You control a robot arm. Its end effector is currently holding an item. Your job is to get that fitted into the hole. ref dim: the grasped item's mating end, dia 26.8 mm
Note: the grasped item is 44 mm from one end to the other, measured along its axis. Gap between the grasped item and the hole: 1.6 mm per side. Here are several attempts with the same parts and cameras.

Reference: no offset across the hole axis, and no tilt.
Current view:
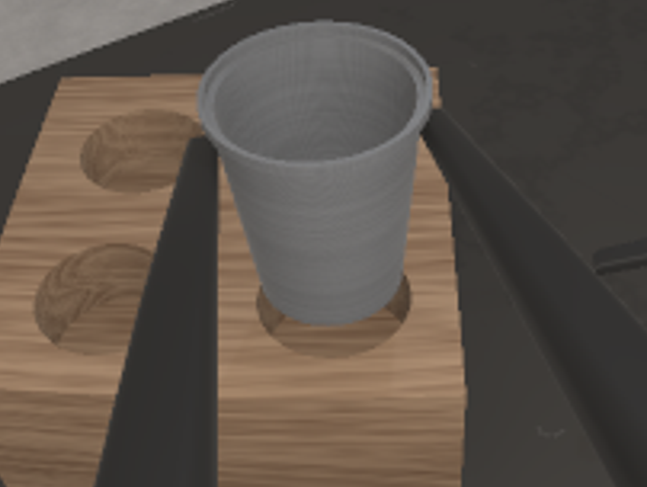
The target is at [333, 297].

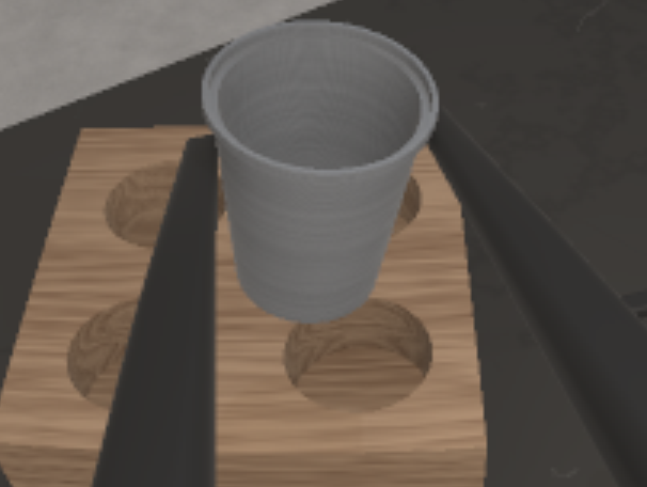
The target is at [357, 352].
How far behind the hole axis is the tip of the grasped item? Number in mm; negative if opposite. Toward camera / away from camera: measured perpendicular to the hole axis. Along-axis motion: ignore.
5

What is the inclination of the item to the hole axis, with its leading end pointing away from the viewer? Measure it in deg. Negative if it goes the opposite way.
3

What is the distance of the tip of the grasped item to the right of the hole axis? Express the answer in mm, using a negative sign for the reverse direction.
-8

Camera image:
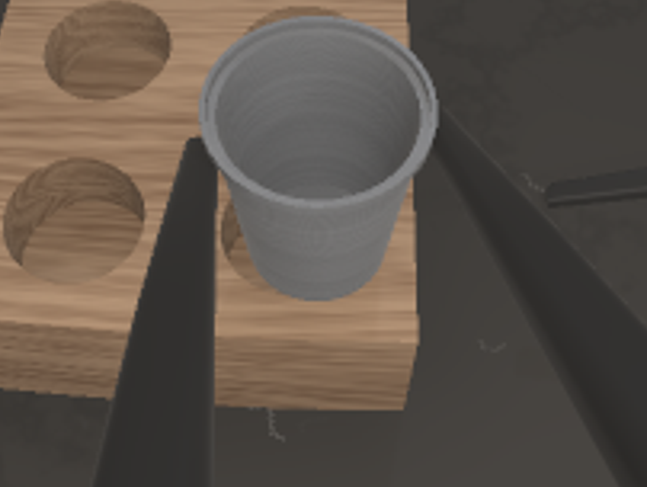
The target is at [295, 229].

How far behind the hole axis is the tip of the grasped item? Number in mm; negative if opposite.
-5

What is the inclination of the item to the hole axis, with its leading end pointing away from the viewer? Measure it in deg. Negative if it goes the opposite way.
0

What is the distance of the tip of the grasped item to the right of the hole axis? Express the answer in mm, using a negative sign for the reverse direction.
4

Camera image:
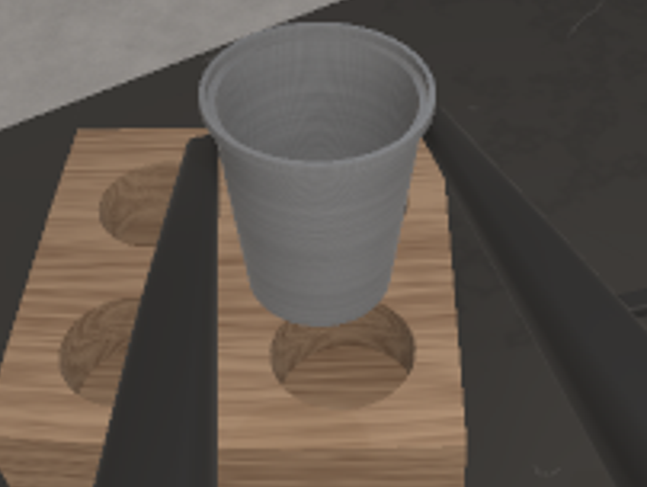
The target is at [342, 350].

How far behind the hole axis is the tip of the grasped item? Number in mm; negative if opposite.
0

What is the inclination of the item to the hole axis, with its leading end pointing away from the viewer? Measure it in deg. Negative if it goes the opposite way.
0

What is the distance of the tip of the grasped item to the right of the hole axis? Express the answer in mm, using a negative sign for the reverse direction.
-3

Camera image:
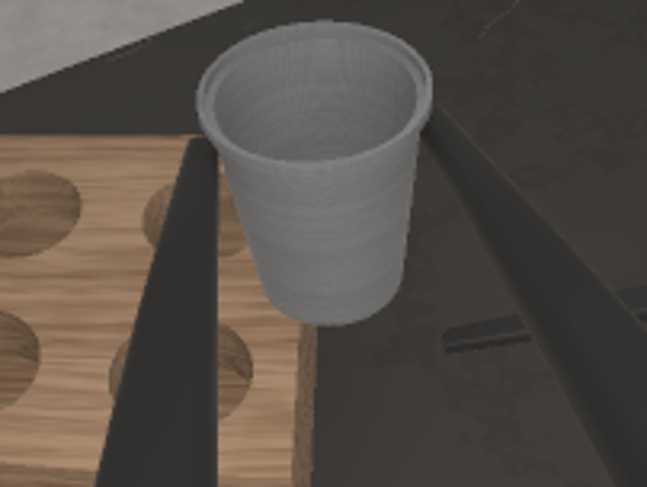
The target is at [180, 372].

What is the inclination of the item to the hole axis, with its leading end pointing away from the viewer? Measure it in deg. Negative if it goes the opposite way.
-1

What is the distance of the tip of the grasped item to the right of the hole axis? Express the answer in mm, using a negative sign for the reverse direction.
33

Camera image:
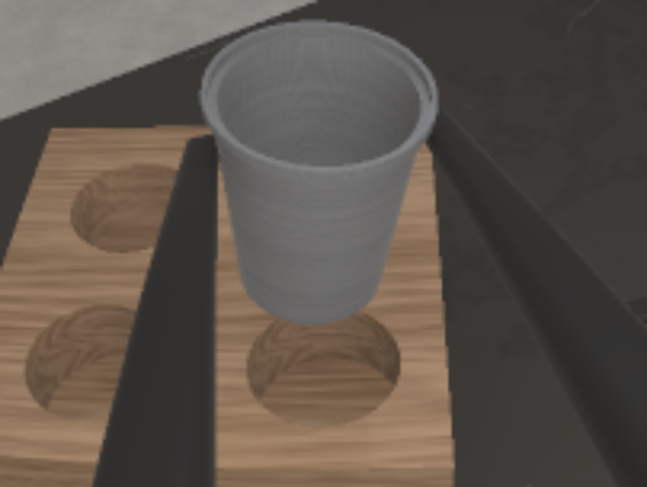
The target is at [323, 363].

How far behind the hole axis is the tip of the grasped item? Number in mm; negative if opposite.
10

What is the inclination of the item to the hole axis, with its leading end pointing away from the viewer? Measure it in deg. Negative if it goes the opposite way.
2

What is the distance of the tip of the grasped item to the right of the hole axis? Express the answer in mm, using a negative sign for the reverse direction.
0

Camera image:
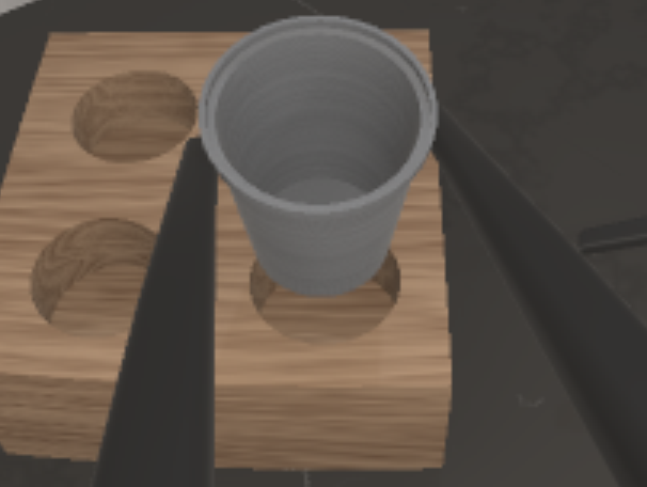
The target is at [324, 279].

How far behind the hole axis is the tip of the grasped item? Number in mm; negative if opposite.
5

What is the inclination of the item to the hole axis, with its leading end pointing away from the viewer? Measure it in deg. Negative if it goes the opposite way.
9

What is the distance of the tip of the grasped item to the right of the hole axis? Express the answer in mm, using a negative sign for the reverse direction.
0

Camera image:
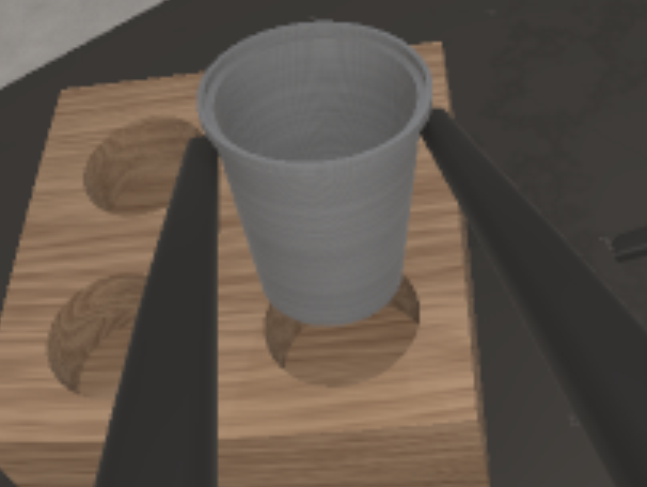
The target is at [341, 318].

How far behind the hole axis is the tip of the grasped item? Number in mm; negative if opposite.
7

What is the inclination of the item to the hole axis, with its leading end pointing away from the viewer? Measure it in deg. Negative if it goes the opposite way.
-5
